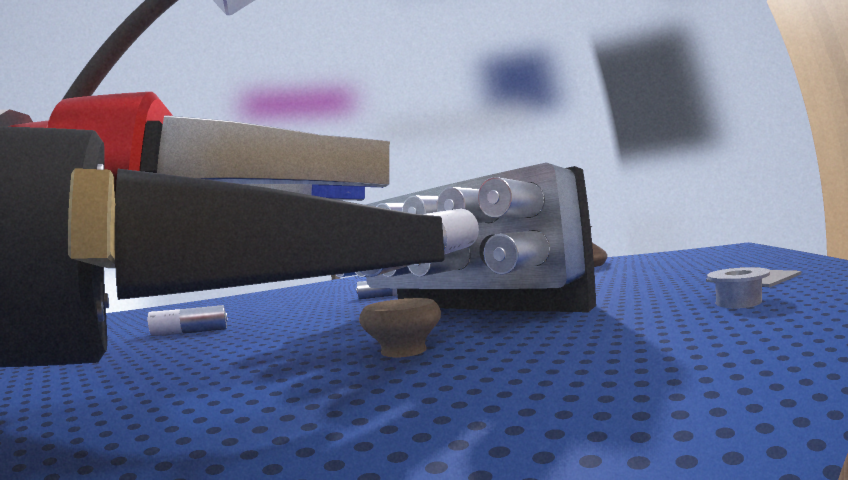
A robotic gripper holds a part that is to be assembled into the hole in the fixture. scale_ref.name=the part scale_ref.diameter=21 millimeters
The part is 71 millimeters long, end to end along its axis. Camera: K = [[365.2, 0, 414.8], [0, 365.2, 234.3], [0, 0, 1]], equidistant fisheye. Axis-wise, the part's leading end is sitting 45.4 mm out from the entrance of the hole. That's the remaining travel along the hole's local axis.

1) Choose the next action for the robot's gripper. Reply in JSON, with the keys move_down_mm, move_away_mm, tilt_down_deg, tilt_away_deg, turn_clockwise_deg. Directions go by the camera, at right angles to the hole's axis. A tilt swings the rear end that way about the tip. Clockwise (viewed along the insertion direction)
{"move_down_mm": 15.5, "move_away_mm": 10.5, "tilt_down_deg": -6, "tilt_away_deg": 4, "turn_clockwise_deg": 0}
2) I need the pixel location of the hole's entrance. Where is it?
(493, 251)
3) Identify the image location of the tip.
(462, 228)
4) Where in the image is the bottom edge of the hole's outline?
(494, 268)
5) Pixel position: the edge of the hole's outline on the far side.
(479, 252)
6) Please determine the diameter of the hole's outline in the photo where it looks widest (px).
34
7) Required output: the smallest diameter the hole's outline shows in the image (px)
28
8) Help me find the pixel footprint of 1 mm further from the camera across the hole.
1.3
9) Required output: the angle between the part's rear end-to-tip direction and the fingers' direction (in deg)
9.3
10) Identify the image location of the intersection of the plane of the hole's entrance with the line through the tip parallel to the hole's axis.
(504, 225)
